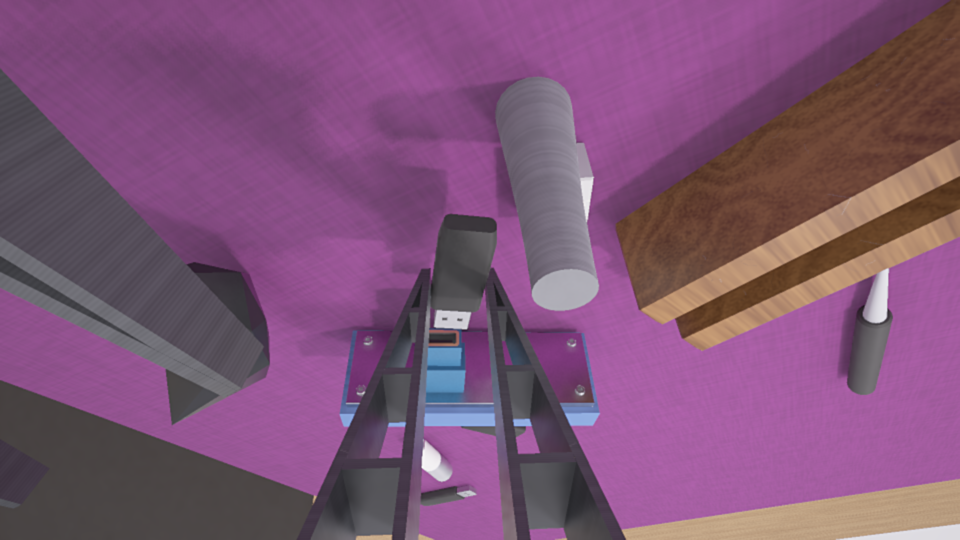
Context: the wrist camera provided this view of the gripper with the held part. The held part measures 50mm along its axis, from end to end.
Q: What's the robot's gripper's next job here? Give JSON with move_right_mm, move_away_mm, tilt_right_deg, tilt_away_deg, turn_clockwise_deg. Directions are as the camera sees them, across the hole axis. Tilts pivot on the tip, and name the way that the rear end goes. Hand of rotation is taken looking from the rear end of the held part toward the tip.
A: {"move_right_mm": -3.8, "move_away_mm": 0.3, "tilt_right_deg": -5, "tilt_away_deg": 0, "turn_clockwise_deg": 0}
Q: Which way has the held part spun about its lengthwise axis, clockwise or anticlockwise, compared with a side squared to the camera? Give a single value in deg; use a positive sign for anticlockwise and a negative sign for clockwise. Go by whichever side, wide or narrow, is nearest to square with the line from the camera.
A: +9.4
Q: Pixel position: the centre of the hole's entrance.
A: (439, 338)
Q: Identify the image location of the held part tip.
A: (450, 323)
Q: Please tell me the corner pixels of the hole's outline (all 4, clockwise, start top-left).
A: (423, 332), (456, 332), (456, 343), (422, 343)
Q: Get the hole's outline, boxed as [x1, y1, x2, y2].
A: [422, 332, 456, 343]
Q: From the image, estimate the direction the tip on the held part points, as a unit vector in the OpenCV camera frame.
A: [-0.16, 0.64, 0.75]
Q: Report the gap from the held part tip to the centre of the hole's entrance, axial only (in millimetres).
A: 10
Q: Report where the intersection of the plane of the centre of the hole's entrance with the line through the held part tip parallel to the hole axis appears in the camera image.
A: (449, 338)
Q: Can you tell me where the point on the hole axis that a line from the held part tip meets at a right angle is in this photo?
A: (439, 322)
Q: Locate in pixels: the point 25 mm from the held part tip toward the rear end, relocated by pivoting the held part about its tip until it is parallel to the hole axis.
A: (451, 279)
